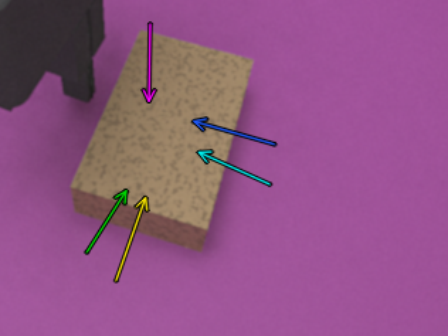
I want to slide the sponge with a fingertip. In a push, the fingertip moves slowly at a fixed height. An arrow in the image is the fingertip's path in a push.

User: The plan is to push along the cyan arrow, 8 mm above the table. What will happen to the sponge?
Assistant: It slides along with almost no turn.
